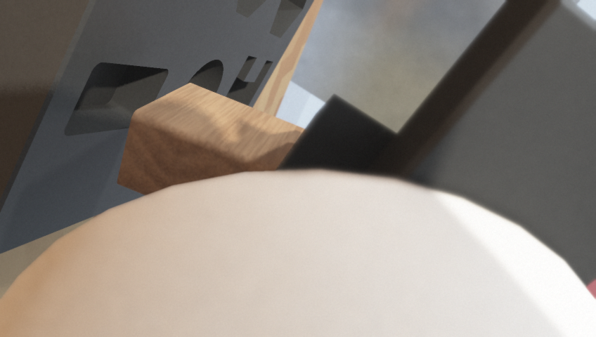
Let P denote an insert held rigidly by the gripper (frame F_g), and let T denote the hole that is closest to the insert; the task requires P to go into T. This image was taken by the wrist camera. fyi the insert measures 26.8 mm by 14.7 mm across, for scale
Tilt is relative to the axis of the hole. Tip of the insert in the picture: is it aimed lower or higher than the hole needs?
lower

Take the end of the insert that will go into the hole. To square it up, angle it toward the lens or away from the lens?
Away from the lens

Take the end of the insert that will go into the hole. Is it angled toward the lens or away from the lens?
Toward the lens

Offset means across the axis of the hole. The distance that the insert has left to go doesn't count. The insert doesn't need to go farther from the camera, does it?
Yes, it does.

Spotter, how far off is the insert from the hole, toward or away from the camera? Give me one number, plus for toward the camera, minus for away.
+3.8 mm
